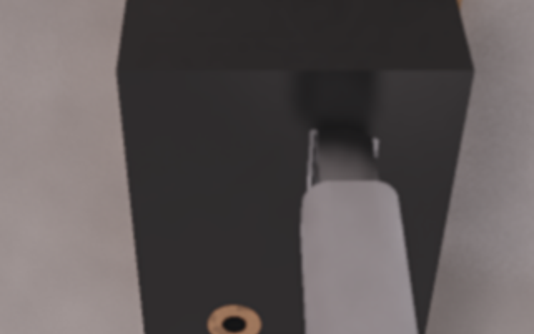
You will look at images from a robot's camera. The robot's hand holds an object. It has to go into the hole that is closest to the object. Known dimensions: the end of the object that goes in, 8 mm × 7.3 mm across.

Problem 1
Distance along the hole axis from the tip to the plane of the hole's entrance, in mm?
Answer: 0.9 mm

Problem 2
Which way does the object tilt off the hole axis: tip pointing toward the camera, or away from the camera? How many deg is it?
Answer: 0°

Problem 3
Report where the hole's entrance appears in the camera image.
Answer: (342, 161)

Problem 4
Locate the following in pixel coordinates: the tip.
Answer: (342, 154)

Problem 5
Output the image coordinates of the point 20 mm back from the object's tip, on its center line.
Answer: (352, 257)

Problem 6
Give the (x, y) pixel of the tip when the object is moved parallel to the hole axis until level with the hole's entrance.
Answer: (342, 149)

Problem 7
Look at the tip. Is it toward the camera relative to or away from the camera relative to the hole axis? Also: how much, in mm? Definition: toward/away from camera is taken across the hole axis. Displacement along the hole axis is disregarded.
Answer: 1.8 mm toward

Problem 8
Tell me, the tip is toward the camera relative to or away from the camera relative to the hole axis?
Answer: toward

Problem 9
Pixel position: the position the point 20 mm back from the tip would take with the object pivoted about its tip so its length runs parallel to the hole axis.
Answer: (352, 257)

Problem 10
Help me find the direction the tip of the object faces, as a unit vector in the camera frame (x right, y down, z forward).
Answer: [0.00, -0.77, 0.63]

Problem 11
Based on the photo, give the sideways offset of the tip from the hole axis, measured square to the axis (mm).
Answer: 1.8

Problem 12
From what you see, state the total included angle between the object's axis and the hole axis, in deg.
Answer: 0
